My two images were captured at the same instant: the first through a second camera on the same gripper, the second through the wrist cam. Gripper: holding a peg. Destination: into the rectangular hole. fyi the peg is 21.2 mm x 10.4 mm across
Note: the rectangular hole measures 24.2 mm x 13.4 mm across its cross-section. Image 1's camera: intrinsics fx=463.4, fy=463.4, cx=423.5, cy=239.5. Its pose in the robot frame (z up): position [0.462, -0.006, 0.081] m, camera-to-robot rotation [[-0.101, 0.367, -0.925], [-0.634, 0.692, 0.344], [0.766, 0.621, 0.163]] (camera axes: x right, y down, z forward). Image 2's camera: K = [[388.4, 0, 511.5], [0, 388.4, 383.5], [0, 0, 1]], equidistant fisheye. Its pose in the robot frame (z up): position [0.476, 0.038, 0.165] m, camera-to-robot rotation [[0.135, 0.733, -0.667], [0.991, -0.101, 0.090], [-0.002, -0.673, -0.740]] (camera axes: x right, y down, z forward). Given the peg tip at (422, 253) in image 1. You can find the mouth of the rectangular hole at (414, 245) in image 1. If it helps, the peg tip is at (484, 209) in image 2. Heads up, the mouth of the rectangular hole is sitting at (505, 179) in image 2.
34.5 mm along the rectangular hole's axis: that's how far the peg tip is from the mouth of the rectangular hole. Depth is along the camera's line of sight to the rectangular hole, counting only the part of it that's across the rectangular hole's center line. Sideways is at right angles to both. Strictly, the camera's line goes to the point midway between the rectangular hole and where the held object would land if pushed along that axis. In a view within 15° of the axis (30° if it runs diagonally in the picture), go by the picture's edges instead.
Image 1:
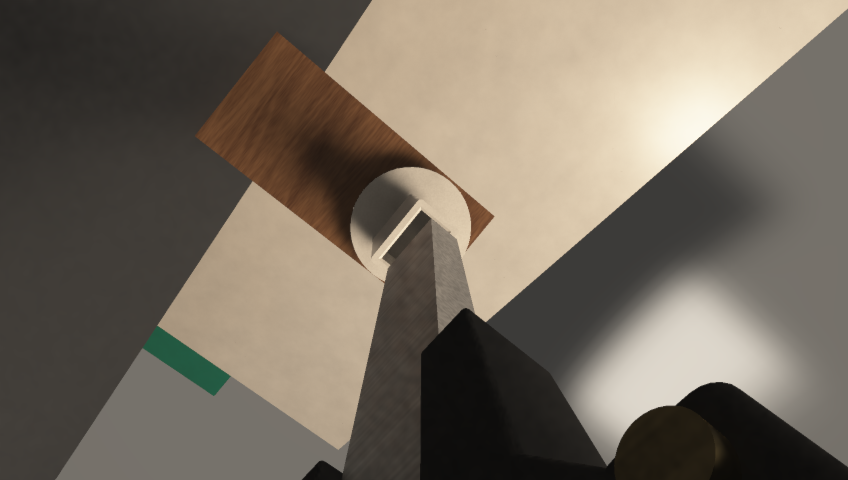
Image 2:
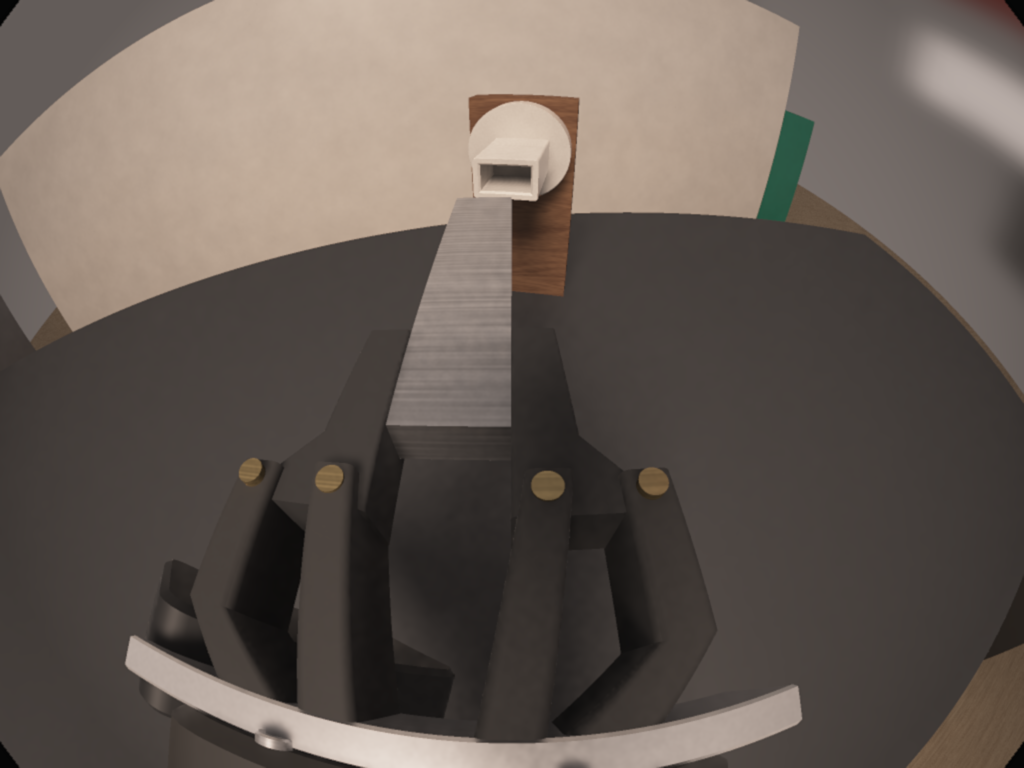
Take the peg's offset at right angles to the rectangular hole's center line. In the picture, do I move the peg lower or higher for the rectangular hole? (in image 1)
Move it lower in the picture.
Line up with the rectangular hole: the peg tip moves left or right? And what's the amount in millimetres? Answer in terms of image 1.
right, 0.6 mm
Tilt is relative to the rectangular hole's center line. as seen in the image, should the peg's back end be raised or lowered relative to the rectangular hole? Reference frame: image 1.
it should be raised.
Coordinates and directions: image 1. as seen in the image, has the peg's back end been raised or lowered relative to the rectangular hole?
it's been lowered.
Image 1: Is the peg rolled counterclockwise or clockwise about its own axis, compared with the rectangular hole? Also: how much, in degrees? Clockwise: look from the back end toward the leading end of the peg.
0°
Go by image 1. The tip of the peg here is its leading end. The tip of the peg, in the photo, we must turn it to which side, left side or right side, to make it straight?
left
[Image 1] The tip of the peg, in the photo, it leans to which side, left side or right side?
right
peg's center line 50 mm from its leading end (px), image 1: (421, 328)
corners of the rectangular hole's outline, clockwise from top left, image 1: (421, 210), (447, 231), (408, 279), (381, 258)
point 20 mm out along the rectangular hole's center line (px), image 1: (419, 253)
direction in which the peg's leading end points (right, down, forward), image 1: [0.00, -0.28, 0.96]
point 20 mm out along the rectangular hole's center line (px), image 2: (495, 193)
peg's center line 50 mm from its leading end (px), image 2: (474, 271)
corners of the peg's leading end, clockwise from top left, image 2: (456, 198), (511, 196), (511, 220), (458, 221)
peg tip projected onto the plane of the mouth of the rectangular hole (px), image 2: (502, 182)
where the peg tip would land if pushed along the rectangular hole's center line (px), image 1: (413, 239)
